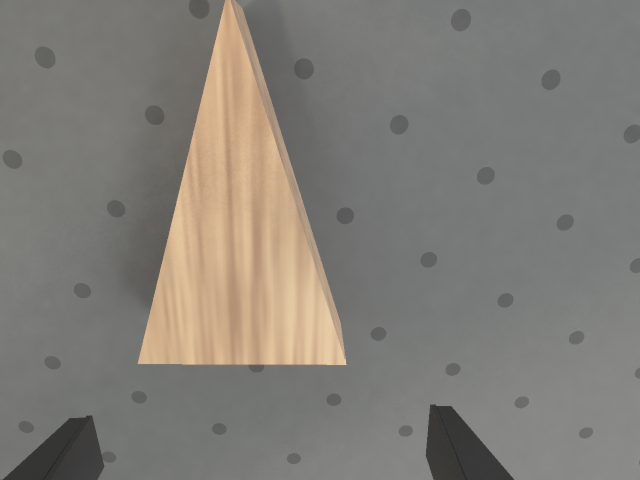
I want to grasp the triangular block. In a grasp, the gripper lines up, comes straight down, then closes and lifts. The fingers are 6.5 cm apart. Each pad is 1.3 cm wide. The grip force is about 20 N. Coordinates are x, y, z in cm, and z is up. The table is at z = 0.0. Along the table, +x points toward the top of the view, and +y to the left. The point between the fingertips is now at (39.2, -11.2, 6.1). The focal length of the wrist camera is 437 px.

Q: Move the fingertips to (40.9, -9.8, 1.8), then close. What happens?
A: It's held firmly, and lifts cleanly.

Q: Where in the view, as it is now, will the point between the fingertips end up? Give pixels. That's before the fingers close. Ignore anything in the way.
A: (228, 270)

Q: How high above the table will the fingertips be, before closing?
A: 1.8 cm

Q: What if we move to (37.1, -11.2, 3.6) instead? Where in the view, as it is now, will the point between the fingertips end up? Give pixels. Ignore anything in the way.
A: (276, 425)

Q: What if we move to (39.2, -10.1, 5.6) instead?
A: (213, 419)

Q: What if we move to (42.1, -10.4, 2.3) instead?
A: (241, 235)

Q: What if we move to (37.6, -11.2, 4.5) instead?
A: (273, 439)
